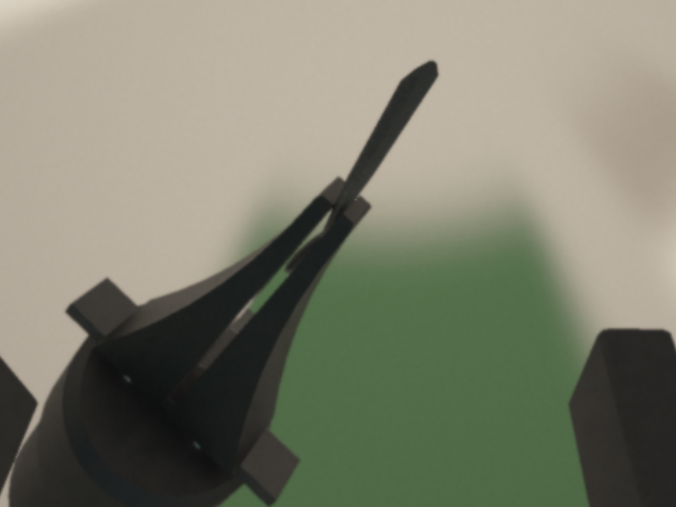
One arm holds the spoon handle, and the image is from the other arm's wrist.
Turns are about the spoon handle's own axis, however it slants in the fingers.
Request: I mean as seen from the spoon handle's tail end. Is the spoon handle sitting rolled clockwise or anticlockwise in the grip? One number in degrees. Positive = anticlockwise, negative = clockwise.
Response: 14

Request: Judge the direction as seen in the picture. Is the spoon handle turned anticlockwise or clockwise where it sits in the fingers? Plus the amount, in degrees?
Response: clockwise, 14 deg

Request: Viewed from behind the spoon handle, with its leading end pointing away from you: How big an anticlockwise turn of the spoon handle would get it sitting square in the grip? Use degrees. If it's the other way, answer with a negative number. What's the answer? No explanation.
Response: -14

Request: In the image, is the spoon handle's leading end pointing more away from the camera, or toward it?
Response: toward
